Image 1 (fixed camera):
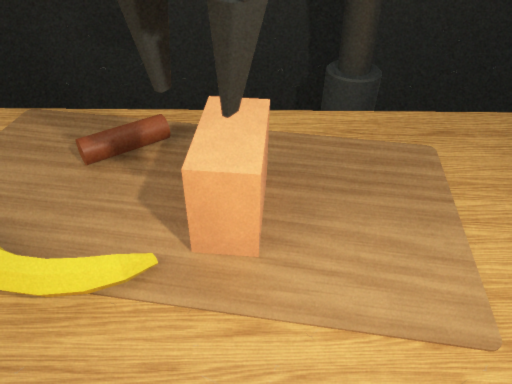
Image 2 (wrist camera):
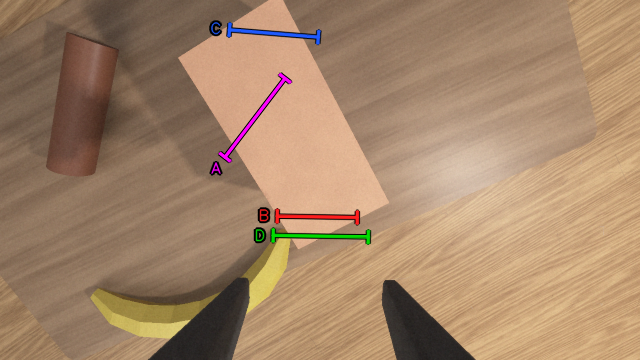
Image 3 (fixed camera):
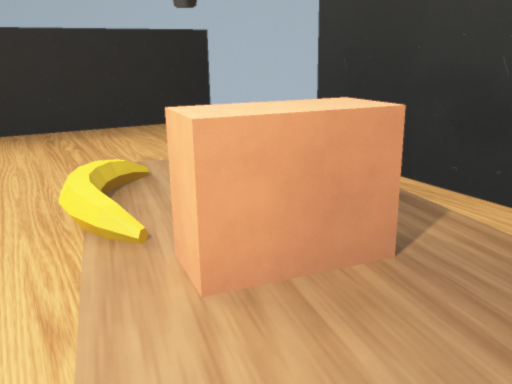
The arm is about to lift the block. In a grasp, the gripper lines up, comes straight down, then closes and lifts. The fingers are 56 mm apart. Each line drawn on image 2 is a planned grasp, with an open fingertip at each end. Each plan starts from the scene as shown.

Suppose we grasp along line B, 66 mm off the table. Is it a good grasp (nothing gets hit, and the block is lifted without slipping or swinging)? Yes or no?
No

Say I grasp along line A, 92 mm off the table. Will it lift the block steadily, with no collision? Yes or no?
No
